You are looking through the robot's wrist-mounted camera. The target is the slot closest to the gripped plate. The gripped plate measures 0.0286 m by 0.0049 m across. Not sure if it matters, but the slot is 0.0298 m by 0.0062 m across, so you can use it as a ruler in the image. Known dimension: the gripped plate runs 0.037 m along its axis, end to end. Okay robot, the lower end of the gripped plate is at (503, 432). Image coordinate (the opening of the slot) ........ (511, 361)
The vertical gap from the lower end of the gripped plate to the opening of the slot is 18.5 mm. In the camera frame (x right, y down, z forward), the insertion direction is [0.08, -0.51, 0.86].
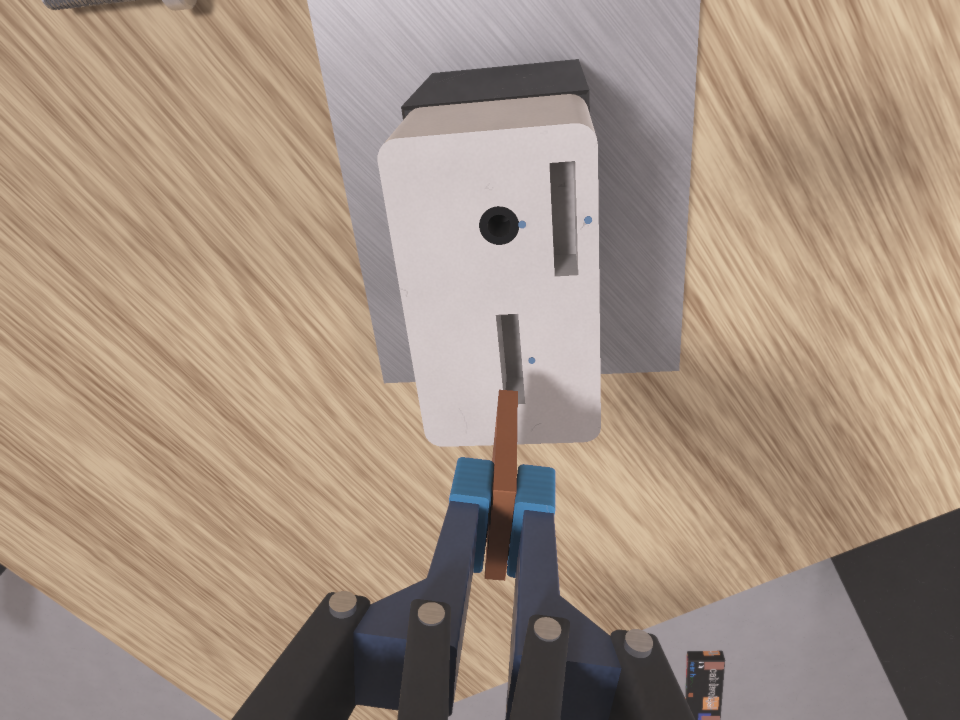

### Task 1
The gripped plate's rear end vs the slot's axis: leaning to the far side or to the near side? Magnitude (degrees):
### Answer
2° to the far side

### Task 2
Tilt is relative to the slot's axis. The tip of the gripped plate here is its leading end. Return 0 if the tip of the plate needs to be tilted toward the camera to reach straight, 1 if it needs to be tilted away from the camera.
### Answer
1

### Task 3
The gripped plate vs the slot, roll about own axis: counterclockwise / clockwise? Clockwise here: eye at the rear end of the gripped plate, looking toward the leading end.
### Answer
Clockwise

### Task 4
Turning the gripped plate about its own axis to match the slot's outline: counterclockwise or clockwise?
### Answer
Counterclockwise

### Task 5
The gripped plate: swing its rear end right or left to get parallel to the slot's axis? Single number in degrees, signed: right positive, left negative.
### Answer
-1

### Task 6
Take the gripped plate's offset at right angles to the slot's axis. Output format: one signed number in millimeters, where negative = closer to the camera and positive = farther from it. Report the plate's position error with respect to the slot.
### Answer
11.7

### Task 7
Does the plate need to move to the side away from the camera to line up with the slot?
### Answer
No

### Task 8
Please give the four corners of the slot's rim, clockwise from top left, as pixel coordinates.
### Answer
(495, 314), (518, 313), (525, 404), (504, 404)

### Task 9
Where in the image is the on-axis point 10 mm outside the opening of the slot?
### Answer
(509, 379)

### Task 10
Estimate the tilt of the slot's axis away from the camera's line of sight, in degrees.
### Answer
31

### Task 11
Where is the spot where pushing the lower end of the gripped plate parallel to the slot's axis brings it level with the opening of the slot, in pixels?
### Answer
(506, 395)

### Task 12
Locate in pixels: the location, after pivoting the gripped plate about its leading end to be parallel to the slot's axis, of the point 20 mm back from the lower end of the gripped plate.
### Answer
(499, 482)
